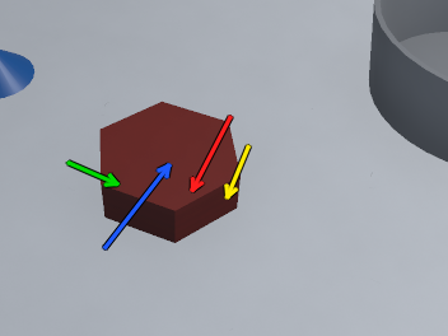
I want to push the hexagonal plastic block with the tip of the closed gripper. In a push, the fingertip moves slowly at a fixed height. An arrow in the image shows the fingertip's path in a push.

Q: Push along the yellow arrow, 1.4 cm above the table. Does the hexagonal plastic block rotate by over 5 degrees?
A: Yes.

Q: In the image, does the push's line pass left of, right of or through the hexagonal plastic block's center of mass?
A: Right of it

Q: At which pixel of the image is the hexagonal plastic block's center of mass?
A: [168, 168]
